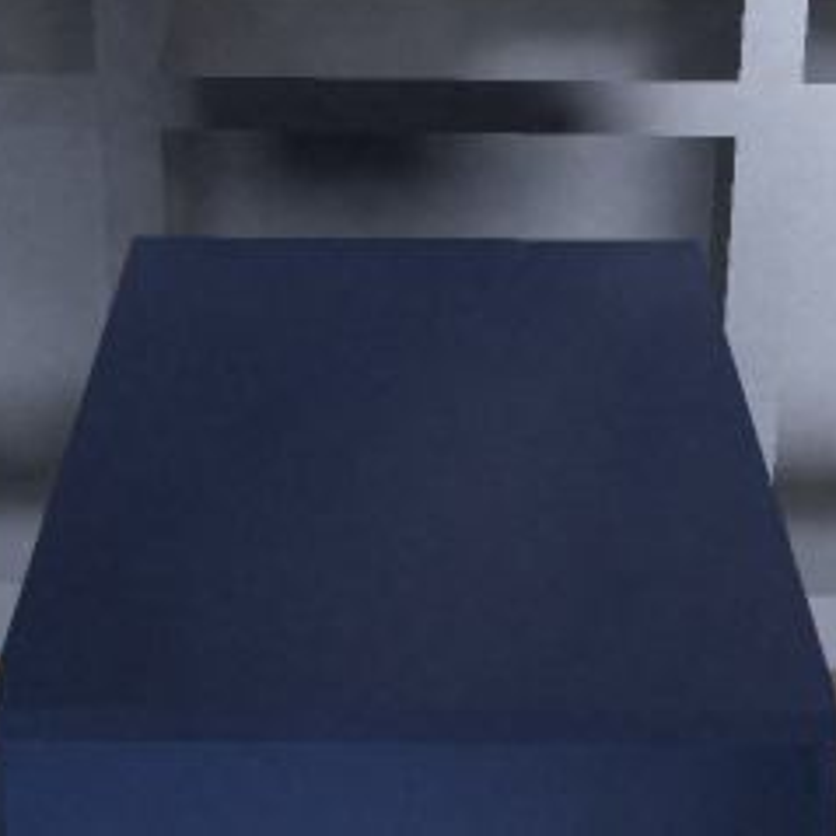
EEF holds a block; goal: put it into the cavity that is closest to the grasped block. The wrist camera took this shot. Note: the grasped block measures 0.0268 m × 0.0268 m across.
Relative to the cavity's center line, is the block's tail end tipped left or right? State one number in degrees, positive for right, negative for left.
1
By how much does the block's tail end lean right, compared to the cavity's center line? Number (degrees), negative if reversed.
1
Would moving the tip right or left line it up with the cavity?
Right
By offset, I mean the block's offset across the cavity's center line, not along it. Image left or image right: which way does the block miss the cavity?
Image left
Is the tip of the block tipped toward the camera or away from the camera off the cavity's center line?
Away
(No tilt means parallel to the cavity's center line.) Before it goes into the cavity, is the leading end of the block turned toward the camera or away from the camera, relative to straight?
away
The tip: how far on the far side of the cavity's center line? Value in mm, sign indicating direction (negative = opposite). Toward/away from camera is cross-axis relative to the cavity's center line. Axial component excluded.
-0.1
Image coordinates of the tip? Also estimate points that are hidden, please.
(413, 495)
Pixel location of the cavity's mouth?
(445, 371)
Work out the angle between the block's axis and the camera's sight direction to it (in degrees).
24 degrees
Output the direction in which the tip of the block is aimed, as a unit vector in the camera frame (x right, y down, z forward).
[0.00, -0.20, 0.98]
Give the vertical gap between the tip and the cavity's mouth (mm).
10.5 mm
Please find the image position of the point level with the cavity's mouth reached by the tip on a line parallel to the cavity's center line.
(417, 369)
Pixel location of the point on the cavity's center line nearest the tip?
(443, 497)
